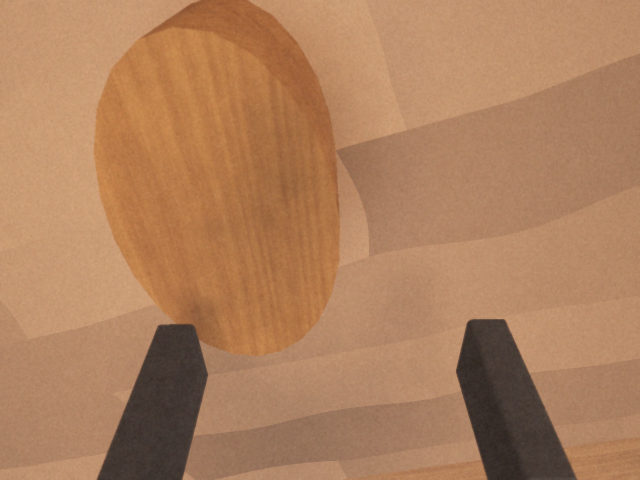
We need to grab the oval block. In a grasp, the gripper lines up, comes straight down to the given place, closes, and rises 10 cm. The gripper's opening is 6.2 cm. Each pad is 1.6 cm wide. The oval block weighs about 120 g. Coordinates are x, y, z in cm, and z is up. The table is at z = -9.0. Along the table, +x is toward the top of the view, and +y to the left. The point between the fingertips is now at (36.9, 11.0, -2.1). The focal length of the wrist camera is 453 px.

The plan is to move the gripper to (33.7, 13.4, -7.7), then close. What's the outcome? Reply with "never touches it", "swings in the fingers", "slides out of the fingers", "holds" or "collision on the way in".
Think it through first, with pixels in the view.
Open fingertips: (184, 293) and (346, 290)
Their height above the table: 1.3 cm
Way in: clear.
The fingers overlap it by 3.1 cm from their tips.
They meet a corner or a slope.
That's too steep for friction to hold.
Answer: slides out of the fingers

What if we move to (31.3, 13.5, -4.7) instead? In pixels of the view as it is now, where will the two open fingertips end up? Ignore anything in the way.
(173, 398) and (345, 396)

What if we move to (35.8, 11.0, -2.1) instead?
(209, 379) and (452, 376)

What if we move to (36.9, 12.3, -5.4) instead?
(183, 264) and (389, 260)

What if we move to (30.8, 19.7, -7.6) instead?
(45, 343) and (192, 341)

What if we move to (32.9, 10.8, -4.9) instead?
(243, 365) and (425, 362)

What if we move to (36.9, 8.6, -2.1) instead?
(303, 351) and (562, 347)
